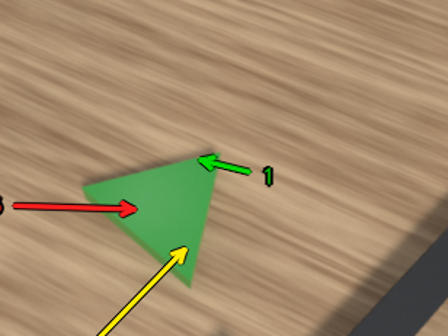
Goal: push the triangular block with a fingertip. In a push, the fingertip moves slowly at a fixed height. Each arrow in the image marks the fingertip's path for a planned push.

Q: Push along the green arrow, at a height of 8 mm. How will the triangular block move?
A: It slides, and turns counterclockwise by about 20° (seen from above).

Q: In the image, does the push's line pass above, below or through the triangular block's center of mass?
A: Above it

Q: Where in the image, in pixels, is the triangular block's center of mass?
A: [164, 210]
